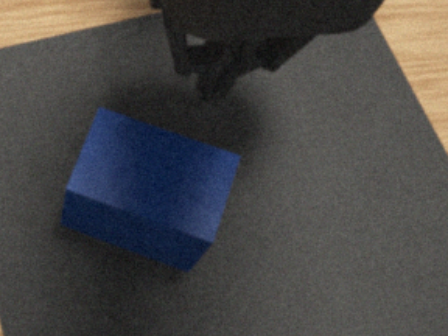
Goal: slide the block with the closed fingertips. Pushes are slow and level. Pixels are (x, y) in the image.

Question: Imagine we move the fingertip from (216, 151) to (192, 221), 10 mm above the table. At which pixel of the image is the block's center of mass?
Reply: (145, 192)

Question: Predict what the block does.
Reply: It slides, and turns clockwise by about 35° (seen from above).
